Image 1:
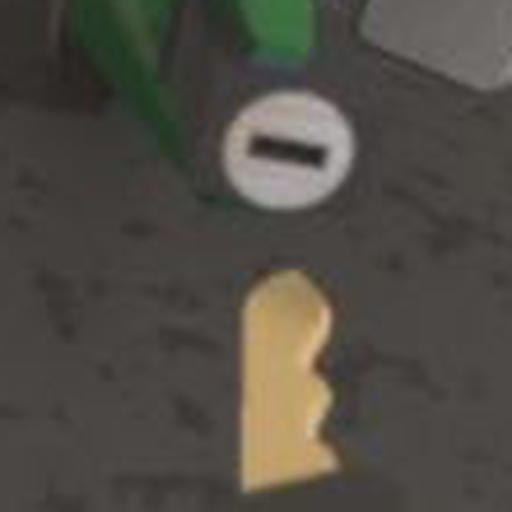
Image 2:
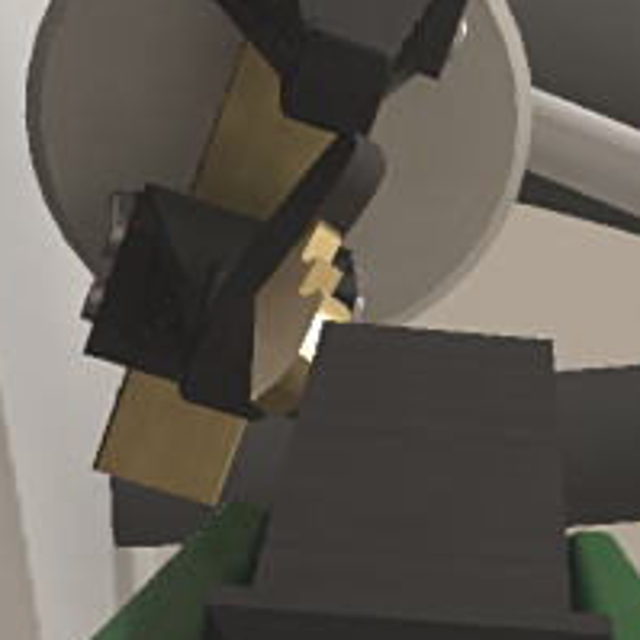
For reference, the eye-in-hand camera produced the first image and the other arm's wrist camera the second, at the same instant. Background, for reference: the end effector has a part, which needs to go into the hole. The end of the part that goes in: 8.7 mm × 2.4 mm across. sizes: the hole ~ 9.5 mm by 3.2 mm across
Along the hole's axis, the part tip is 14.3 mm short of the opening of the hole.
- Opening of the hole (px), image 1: (288, 151)
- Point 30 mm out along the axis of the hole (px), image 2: (439, 313)
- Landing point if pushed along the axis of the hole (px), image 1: (270, 219)

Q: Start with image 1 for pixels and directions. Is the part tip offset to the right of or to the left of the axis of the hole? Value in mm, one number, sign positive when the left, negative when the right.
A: 4.2

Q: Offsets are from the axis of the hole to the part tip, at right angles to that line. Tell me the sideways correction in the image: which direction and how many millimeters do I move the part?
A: Right, 4.2 mm

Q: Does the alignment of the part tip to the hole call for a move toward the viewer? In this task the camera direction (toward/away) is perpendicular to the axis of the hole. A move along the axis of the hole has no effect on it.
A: Yes

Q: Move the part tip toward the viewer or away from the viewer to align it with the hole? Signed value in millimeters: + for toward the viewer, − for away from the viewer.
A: 8.0
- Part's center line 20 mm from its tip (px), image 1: (289, 398)

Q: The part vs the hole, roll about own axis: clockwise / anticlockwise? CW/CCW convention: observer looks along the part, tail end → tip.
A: Anticlockwise

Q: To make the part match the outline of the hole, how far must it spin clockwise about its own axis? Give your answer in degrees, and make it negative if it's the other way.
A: 33.6
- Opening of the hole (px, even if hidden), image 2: (423, 480)

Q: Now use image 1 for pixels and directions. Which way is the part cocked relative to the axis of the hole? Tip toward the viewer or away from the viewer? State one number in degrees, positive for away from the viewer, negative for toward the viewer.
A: -2.3

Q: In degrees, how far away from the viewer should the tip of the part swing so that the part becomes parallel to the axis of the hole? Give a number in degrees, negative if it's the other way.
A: 2.3
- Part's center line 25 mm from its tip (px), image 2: (299, 288)
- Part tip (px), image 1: (287, 281)
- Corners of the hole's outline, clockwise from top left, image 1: (251, 131), (331, 146), (323, 170), (244, 156)

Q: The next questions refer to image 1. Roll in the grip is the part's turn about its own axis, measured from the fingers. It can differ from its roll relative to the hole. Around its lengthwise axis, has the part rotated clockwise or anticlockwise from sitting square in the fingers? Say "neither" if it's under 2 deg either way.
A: Anticlockwise
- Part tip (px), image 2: (302, 377)

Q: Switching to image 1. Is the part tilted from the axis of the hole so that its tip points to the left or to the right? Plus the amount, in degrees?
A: 8.1 deg right
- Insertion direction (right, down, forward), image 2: [0.04, 0.31, -0.95]
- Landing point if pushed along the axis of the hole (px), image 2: (279, 464)

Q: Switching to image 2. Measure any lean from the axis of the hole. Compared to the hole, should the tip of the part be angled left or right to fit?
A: Left.

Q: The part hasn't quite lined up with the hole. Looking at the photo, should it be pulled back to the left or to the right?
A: It should be pulled back to the right.

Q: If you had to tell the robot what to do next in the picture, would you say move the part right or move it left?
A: I'd say move it right.
